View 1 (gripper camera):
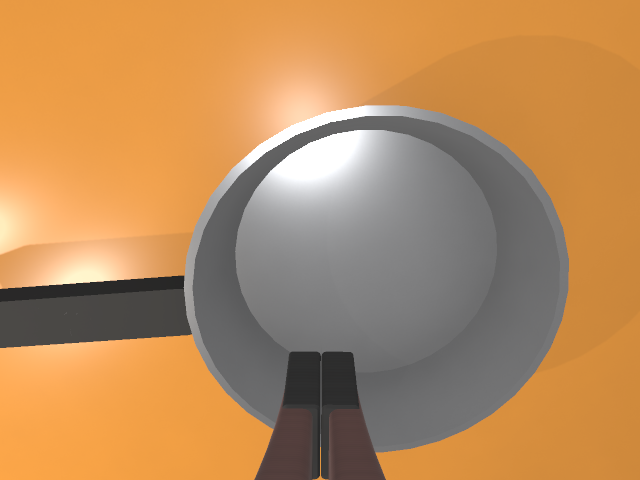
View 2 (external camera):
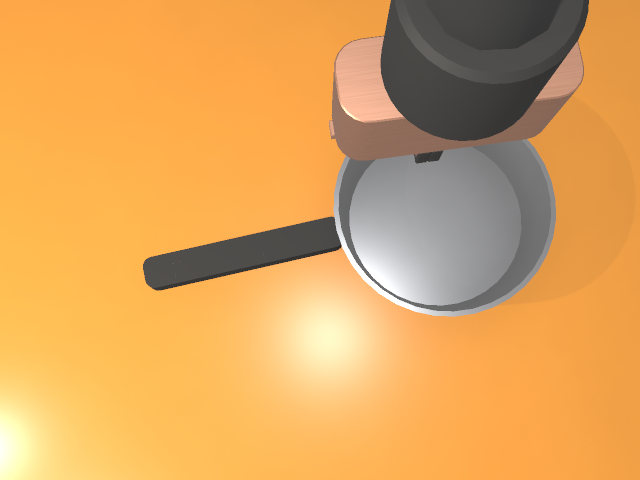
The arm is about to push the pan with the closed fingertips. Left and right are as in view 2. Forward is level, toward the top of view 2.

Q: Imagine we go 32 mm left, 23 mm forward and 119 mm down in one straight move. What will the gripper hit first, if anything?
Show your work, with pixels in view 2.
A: Path of the gripper's tip: (424, 147) to (360, 170)
Height above the table: 124 mm to 5 mm
After 97 mm, a finger hits the pan at (361, 155).
Answer: The pan
